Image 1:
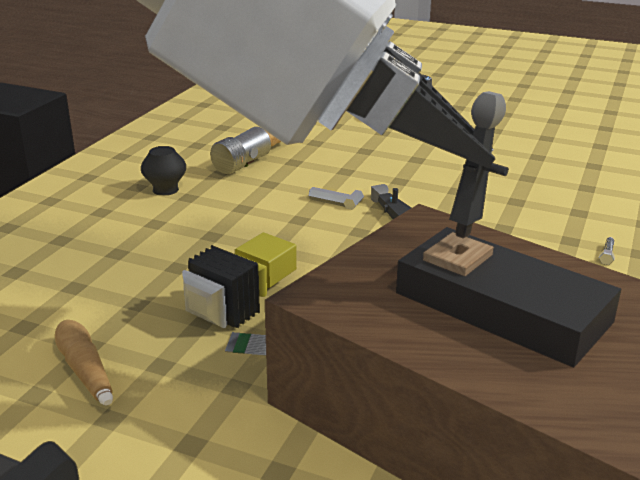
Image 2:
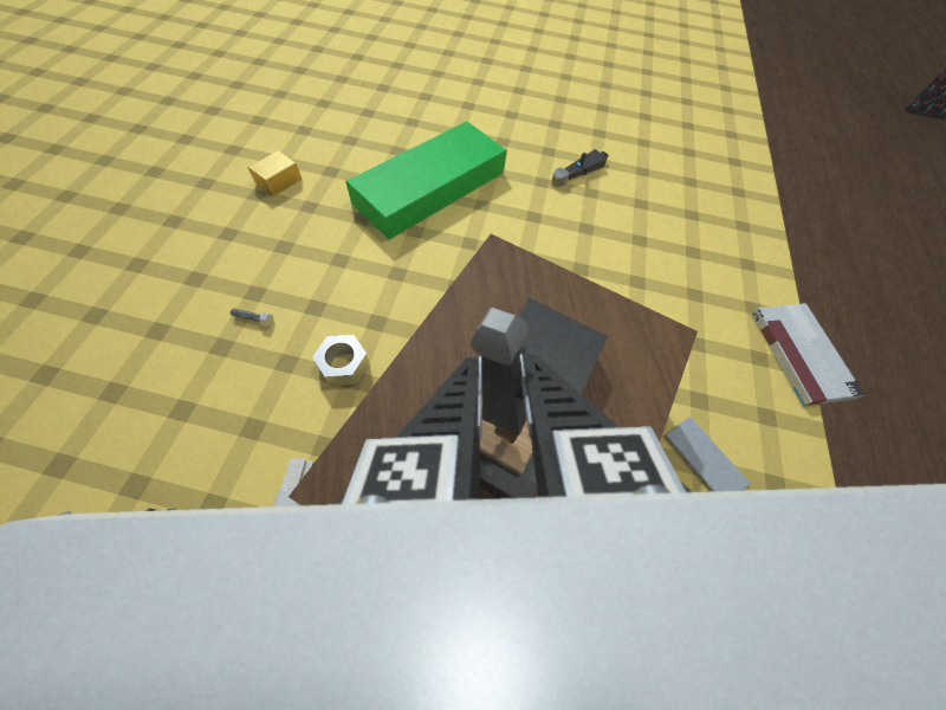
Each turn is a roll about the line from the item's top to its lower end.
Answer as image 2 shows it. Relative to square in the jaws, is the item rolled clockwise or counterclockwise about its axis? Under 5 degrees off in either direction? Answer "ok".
clockwise
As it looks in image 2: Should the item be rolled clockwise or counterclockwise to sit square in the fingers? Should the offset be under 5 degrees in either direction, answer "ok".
counterclockwise
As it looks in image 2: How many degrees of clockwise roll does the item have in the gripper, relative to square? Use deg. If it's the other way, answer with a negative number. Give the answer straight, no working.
28
